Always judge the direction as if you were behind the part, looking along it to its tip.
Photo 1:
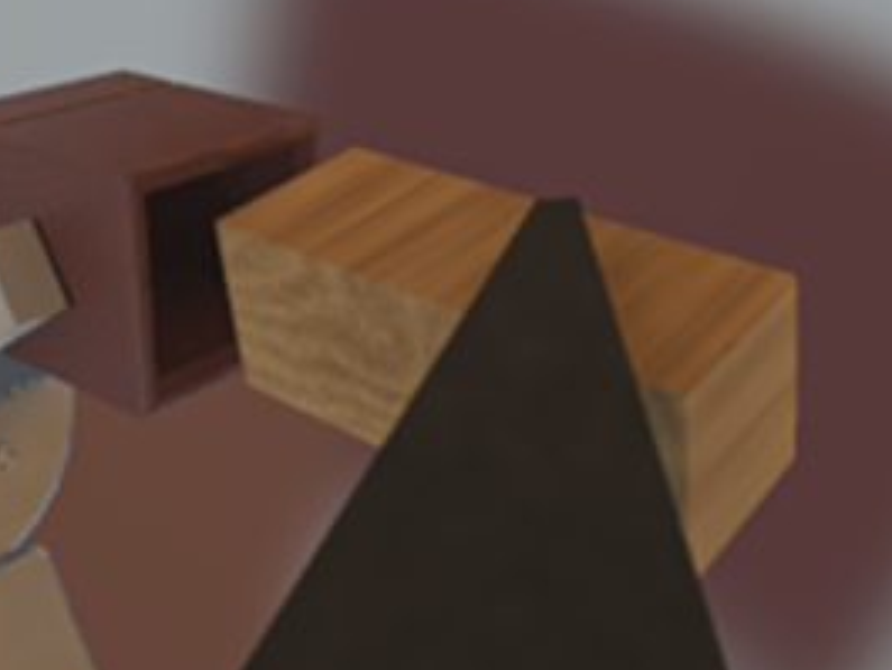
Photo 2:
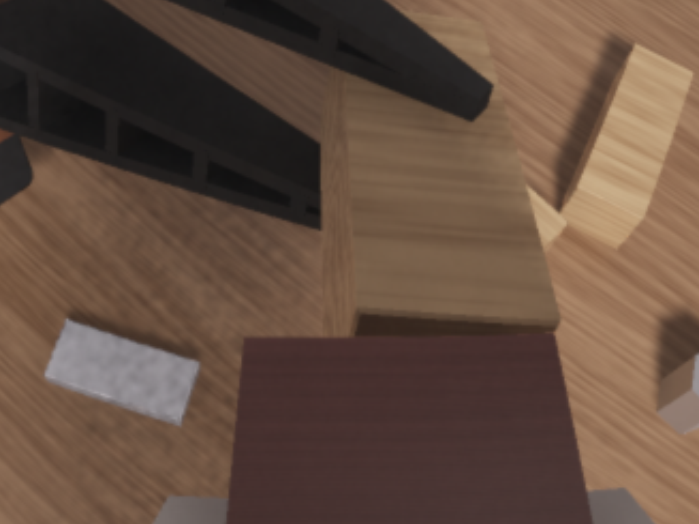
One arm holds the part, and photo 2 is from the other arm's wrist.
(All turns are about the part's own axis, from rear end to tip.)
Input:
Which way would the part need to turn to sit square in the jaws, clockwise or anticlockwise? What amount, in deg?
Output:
0.0°
